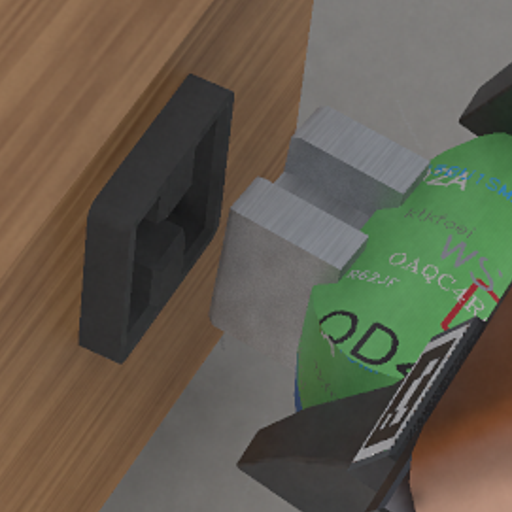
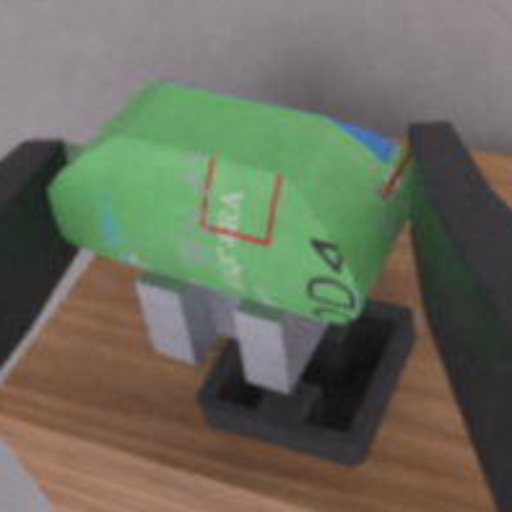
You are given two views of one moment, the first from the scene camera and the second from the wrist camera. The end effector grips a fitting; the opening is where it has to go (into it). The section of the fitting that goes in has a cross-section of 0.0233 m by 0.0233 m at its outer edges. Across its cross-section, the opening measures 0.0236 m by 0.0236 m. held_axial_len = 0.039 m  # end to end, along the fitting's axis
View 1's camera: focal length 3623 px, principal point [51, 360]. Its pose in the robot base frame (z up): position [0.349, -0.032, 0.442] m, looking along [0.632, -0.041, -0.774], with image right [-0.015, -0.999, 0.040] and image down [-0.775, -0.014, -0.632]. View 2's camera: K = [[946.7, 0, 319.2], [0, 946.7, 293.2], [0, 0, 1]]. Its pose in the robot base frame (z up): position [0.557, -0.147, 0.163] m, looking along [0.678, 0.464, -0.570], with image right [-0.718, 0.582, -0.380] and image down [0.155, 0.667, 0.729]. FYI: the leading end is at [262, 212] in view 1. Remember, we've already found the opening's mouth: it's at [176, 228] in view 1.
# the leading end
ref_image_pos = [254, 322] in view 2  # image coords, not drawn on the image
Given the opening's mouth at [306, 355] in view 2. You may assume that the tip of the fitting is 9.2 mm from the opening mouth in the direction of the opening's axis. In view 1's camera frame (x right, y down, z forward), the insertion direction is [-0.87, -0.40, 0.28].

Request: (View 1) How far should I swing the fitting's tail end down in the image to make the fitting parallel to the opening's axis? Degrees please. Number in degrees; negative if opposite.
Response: -5
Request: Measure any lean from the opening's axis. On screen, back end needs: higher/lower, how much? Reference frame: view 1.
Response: Higher, 5°
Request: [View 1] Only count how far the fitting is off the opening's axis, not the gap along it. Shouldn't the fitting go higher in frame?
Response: No
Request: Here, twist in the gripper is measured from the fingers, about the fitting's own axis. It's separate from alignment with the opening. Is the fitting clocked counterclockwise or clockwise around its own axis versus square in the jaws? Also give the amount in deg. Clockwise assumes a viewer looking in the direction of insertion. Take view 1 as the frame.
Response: clockwise, 23 deg
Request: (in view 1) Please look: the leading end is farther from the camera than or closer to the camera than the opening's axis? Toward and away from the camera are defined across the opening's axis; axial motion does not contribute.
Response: farther
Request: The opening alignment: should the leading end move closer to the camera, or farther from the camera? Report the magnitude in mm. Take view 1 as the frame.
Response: closer, 2.4 mm
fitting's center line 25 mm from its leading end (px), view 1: [424, 301]
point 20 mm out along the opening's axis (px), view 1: [310, 288]
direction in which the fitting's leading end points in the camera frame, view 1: [-0.83, -0.48, 0.28]
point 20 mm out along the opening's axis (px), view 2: [286, 275]
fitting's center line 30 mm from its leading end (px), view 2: [231, 180]
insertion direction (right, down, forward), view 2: [0.14, 0.66, 0.74]
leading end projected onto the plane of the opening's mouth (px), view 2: [265, 357]
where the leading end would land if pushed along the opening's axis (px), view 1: [201, 185]
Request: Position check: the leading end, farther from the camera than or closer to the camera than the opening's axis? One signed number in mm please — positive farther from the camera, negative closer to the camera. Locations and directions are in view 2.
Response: 2.0
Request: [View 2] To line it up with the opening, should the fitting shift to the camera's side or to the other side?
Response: the camera's side
